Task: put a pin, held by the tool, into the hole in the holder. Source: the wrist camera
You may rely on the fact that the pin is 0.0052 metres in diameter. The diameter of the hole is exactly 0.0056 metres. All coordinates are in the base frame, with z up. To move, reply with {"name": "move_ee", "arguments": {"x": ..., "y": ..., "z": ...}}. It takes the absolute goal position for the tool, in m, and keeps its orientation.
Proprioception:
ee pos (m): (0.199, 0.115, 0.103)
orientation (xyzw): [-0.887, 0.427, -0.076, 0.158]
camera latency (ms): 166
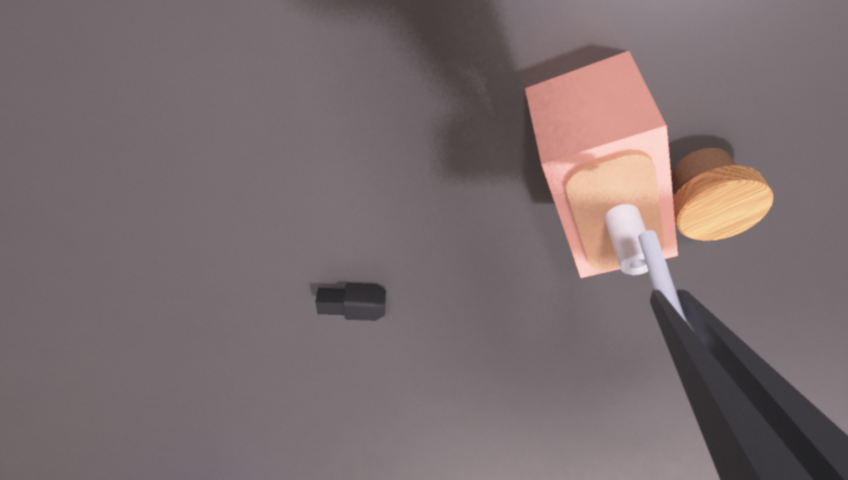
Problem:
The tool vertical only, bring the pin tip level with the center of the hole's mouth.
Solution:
{"name": "move_ee", "arguments": {"x": 0.199, "y": 0.115, "z": 0.096}}
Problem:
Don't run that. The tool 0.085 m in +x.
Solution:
{"name": "move_ee", "arguments": {"x": 0.284, "y": 0.115, "z": 0.103}}
